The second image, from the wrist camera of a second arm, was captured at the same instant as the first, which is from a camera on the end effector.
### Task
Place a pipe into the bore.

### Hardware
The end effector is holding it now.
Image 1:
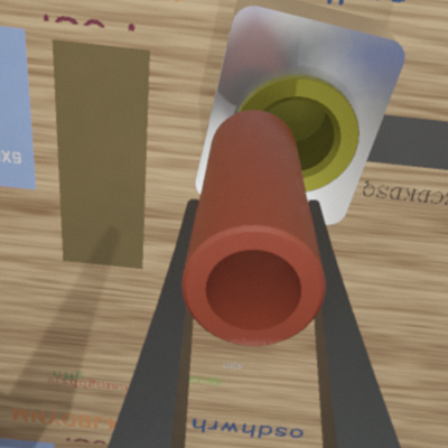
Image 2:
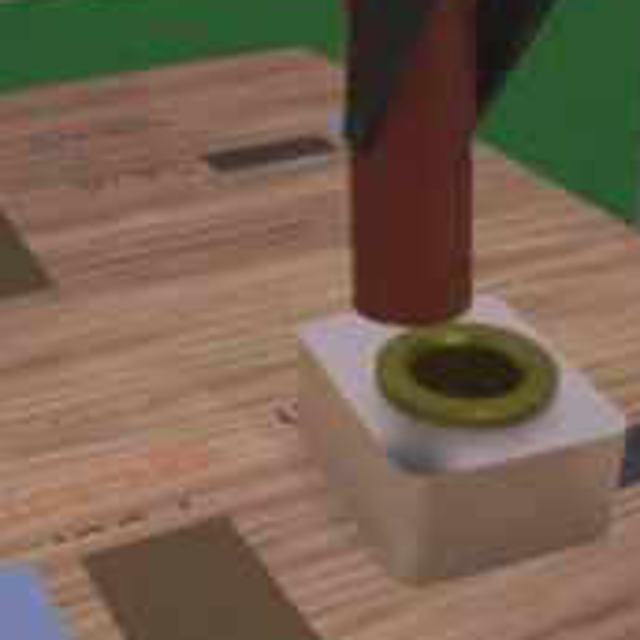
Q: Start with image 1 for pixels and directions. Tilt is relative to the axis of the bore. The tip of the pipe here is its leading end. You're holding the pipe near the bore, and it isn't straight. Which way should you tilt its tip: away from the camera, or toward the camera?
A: toward

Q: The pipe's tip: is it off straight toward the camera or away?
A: Away, by 5°.

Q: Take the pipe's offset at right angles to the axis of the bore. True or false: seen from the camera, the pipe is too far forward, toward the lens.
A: True

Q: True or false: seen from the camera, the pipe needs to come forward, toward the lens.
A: False

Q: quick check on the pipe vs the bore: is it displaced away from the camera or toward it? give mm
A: toward the camera, 6 mm

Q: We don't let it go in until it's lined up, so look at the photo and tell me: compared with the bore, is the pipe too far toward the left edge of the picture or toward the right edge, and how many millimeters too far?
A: Toward the left edge, 14 mm

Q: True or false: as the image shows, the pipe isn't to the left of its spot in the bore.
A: False
